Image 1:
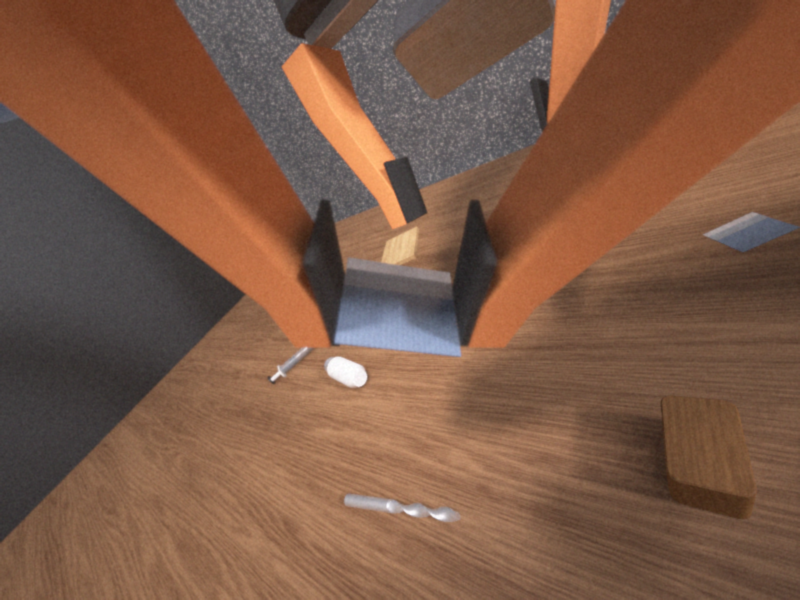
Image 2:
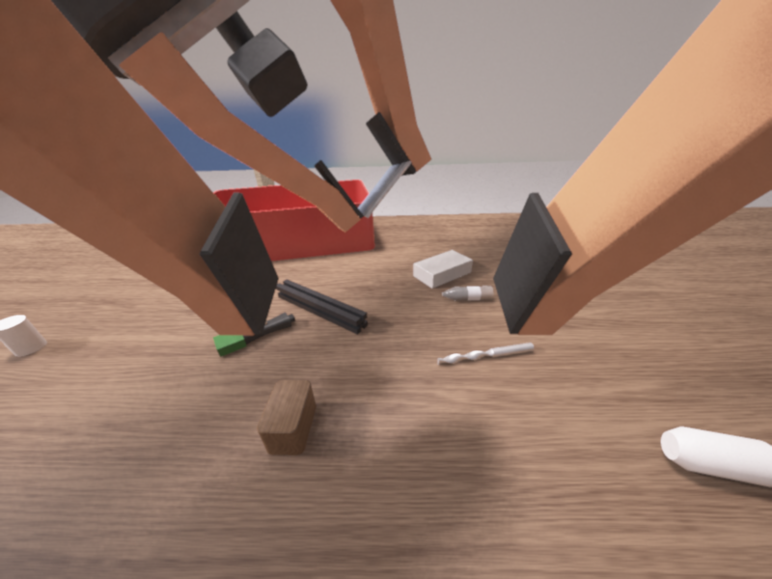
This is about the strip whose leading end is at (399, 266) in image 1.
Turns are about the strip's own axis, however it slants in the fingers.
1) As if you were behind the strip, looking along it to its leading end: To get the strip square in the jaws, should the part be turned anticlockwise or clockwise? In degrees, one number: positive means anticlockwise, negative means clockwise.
12

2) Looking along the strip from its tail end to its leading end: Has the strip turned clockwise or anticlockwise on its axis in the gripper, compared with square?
clockwise
